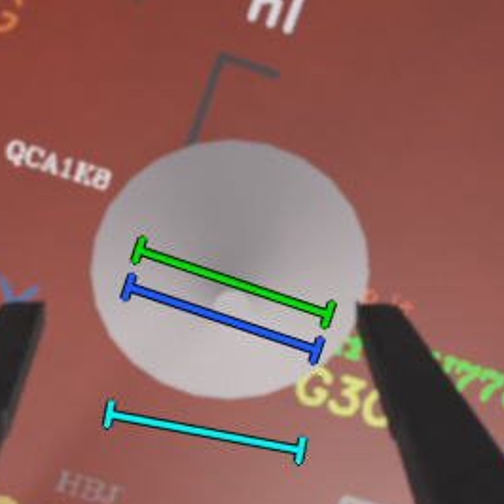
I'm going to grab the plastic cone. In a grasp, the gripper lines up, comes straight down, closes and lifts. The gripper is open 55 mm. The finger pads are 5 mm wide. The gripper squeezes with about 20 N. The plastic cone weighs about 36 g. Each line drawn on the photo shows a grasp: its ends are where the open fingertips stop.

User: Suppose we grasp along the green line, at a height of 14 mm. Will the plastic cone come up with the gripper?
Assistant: No
